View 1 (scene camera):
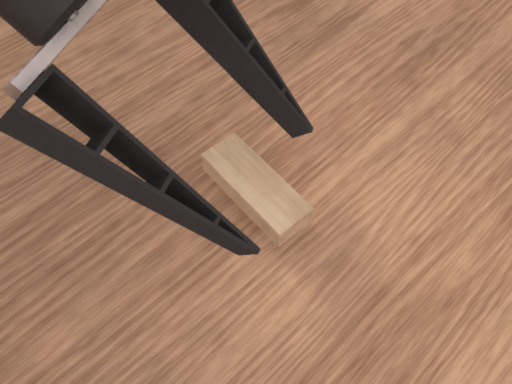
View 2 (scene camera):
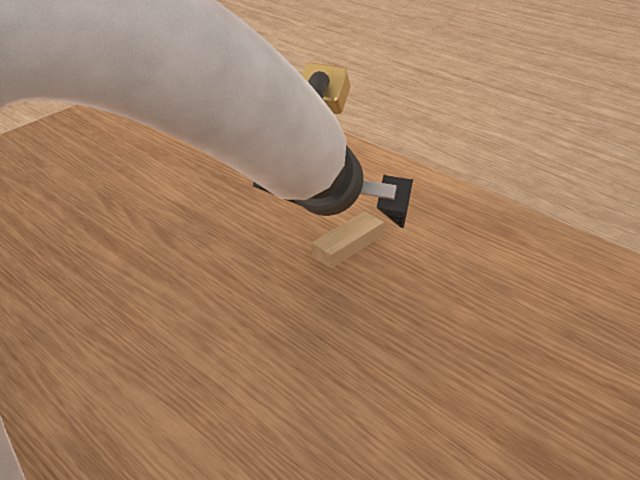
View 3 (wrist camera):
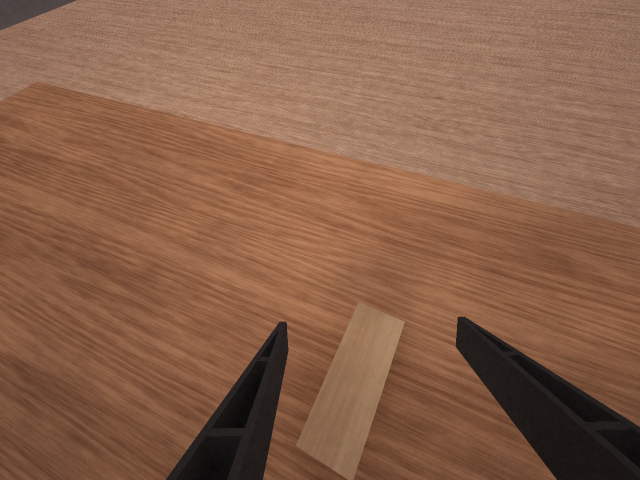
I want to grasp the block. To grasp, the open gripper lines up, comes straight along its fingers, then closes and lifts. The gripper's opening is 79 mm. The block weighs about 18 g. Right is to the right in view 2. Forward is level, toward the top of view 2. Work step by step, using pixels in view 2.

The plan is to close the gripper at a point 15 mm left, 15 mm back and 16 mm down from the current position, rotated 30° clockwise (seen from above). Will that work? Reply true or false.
Open fingertips: [319, 217] and [375, 255]
Their height above the table: 13 mm
Way in: clear.
The fingers overlap it by 12 mm from their tips.
Width at the pads: 26 mm
Once gripped, the pads press on it head-on.
Weight: about 18 g
Center of mass: [348, 238]
The pads can hold that.
Answer: true
